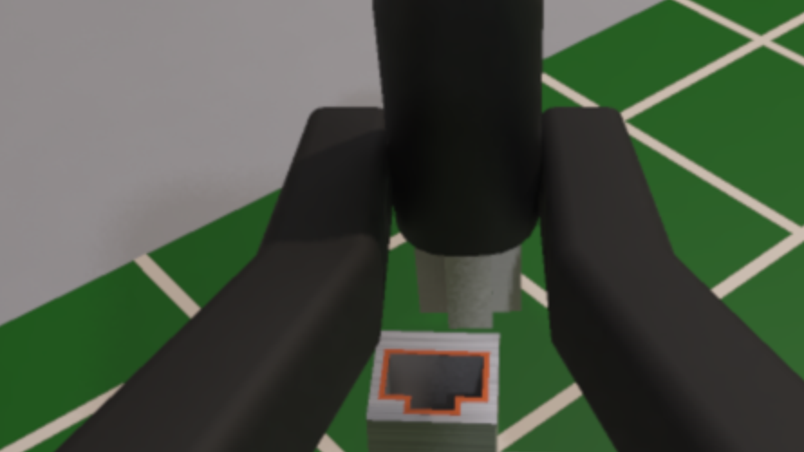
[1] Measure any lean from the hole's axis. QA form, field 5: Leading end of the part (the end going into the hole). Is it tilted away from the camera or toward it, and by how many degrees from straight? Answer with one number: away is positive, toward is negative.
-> 12.5°
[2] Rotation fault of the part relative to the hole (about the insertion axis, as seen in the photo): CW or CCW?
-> CCW
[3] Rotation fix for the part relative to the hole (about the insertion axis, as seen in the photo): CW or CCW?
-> CW
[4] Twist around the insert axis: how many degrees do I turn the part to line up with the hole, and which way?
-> 2.4°, clockwise
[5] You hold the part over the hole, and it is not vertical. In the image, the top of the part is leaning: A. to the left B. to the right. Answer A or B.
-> A
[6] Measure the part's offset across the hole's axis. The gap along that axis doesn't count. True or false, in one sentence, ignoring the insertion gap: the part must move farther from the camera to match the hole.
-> True, it must move farther from the camera.
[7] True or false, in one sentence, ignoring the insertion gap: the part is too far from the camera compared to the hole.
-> False, it is not too far from the camera.
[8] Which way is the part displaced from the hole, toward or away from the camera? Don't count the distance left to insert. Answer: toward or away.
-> toward
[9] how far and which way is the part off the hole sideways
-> 4.4 mm right
